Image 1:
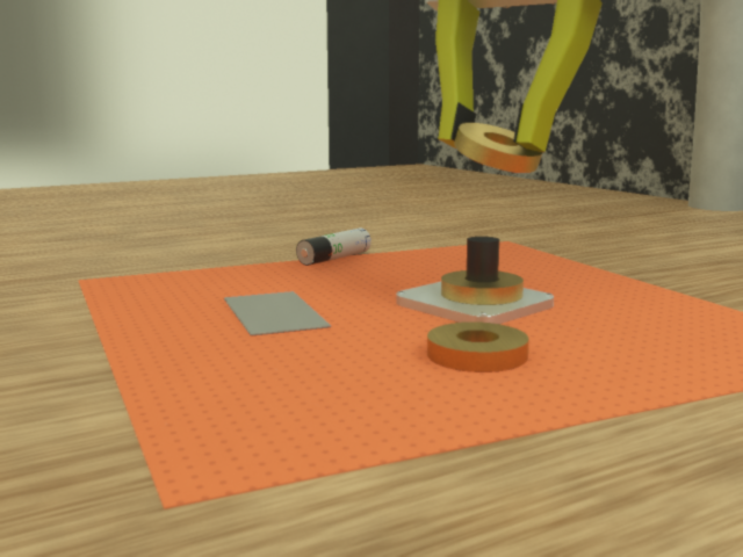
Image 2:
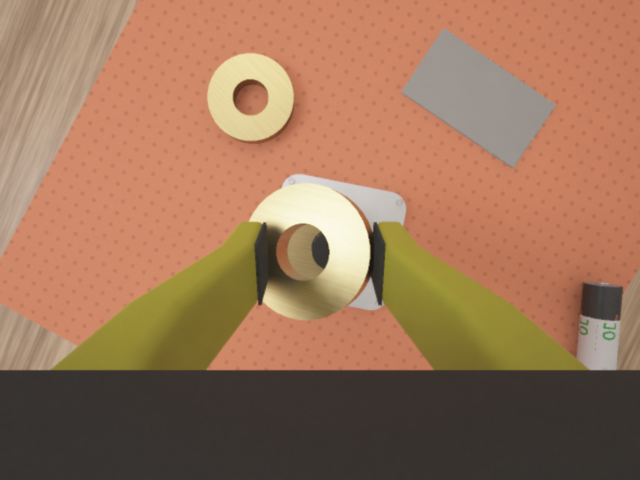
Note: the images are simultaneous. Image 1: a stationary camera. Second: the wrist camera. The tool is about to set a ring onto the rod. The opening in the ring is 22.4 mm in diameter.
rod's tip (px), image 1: (483, 239)
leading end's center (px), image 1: (495, 155)
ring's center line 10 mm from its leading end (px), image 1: (500, 140)
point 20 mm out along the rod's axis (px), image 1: (484, 207)
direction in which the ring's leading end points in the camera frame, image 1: [-0.24, 0.86, 0.45]
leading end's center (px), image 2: (312, 251)
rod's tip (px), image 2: (330, 251)
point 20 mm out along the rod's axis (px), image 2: (331, 254)
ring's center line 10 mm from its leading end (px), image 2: (303, 251)
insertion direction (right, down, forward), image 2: [0.00, -0.05, 1.00]
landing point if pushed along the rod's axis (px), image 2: (314, 243)
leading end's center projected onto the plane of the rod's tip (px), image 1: (492, 241)
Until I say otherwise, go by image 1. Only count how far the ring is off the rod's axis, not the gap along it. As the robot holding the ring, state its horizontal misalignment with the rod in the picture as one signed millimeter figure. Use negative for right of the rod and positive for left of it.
-6.0 mm
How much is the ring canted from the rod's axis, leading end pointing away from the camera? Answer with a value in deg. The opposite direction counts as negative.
12
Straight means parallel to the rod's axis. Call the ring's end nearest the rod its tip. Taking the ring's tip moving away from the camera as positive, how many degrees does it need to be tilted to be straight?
-12°
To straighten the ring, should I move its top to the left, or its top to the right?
Top to the left
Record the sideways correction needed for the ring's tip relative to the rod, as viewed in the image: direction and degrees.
Right, 16°
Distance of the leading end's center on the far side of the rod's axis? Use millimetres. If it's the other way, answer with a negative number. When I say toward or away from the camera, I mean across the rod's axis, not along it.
-7.8
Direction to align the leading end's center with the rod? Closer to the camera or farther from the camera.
farther
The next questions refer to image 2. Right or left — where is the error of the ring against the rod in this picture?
Left
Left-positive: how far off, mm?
9.0 mm
